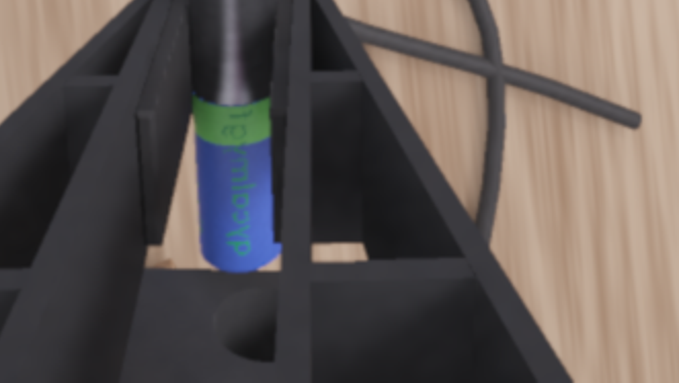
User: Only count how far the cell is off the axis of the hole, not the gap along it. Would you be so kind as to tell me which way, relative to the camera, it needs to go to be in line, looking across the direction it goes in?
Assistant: Toward the camera

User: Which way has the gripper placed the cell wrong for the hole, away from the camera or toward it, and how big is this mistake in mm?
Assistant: Away from the camera, 9.2 mm.

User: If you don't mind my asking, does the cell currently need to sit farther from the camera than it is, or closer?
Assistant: closer

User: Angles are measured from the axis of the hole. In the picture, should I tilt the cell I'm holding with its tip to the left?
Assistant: Yes

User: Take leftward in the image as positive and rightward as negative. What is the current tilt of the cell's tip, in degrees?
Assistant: -7°

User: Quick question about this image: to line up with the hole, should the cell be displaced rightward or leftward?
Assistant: It should be displaced rightward.
